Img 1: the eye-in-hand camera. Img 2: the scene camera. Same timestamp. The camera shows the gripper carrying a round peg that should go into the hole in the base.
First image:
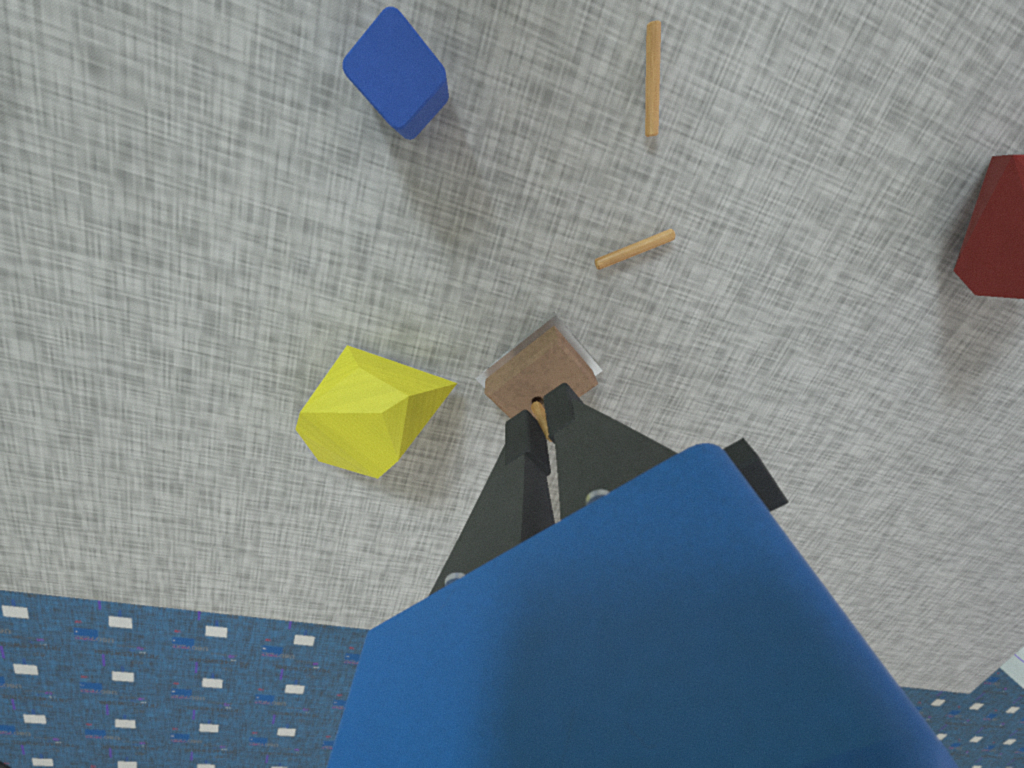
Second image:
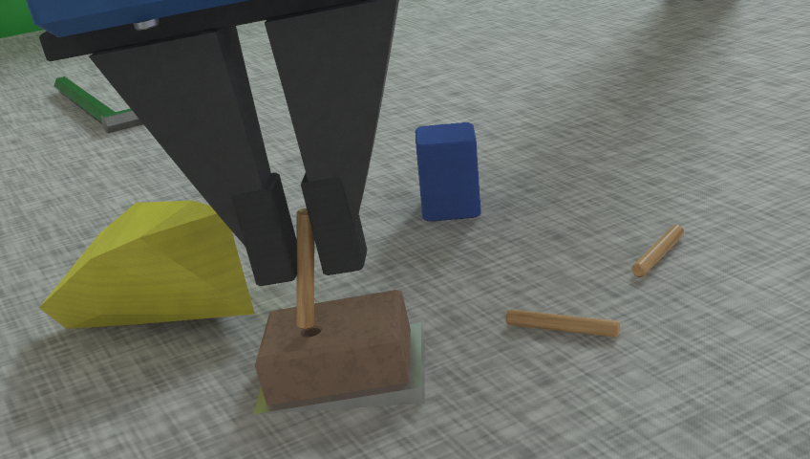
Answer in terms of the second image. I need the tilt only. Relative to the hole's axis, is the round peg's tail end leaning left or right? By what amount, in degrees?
right, 14°
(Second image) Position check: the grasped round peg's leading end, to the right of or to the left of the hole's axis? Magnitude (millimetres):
left, 1.1 mm
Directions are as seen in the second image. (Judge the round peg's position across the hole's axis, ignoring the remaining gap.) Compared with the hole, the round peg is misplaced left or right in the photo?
Left
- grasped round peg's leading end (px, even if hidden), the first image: (536, 406)
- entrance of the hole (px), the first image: (537, 402)
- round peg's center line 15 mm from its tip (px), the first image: (544, 420)
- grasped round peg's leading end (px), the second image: (305, 326)
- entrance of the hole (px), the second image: (311, 331)
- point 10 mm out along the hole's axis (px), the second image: (301, 294)
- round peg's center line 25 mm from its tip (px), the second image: (305, 226)
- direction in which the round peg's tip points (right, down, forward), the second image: [-0.03, 0.95, 0.31]
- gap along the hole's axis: 1.6 mm
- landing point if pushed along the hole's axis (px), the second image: (307, 332)
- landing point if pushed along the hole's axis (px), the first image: (535, 404)
